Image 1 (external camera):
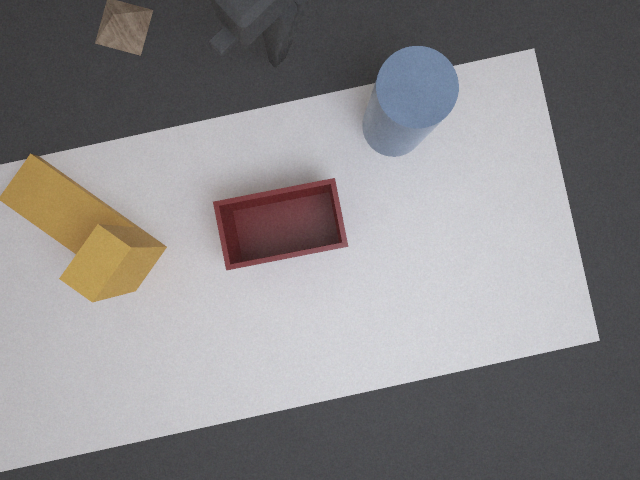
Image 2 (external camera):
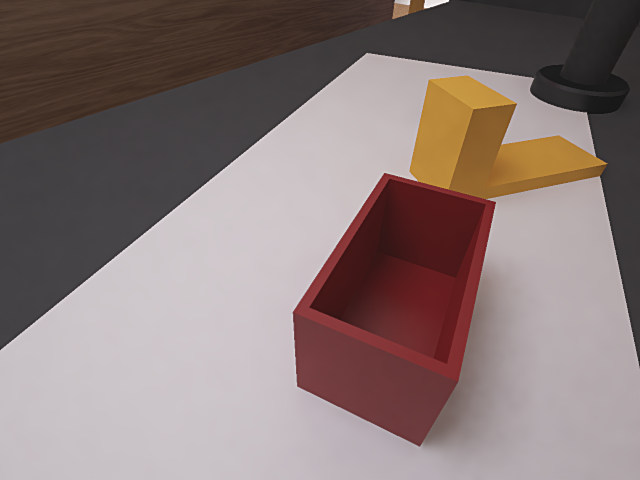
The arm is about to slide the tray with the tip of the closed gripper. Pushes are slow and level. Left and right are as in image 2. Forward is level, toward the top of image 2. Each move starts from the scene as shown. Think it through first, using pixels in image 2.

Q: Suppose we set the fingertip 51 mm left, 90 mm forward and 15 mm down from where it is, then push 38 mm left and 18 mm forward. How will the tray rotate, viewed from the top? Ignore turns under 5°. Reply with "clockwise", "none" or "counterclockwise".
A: Center of mass: [398, 297]
Path: [517, 299] to [433, 271]
Looking along the push, its line passes 37 mm right of the center of mass.
Pushing on the right turns it counterclockwise.
Answer: counterclockwise

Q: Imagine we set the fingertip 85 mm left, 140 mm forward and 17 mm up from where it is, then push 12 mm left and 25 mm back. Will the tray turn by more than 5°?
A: Center of mass: [398, 297]
Path: [440, 188] to [427, 217]
The line of the push goes through the center of mass.
That leaves almost no lever to turn it.
Answer: No
